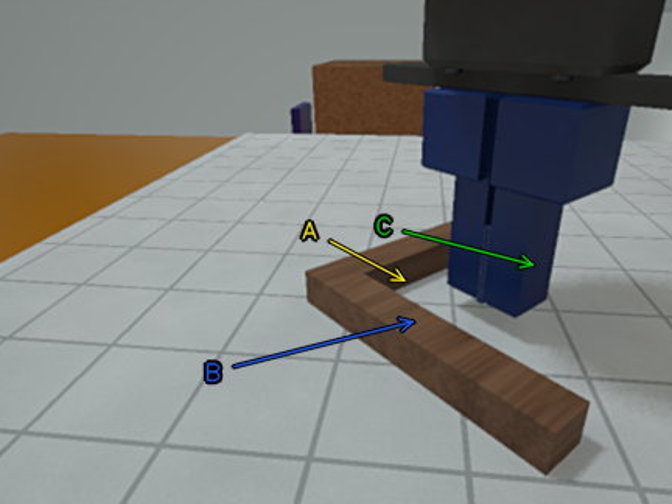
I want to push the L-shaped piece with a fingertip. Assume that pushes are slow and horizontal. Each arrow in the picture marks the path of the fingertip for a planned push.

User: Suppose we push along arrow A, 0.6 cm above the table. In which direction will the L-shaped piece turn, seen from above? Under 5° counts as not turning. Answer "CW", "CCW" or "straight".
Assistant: straight

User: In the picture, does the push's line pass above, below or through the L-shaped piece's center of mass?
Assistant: Through it

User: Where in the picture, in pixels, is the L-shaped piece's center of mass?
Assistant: (423, 290)

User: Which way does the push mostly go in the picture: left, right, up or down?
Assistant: right

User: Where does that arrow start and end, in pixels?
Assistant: From (329, 241) to (404, 280)
